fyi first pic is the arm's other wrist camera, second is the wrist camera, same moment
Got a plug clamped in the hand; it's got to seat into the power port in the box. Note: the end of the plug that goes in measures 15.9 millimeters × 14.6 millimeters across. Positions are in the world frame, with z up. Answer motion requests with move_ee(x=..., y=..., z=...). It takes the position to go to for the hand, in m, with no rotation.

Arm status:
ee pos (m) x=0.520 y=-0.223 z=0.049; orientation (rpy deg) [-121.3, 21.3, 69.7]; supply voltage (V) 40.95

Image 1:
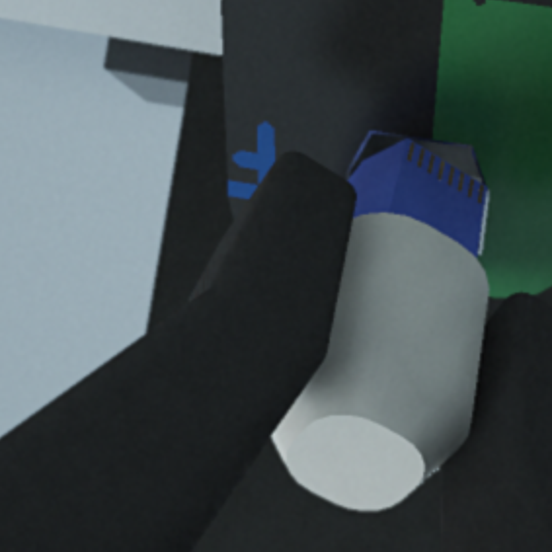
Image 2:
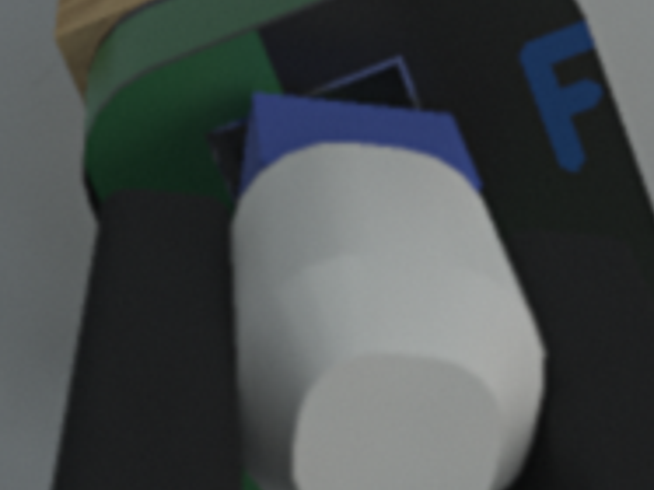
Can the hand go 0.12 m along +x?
move_ee(x=0.640, y=-0.223, z=0.049)
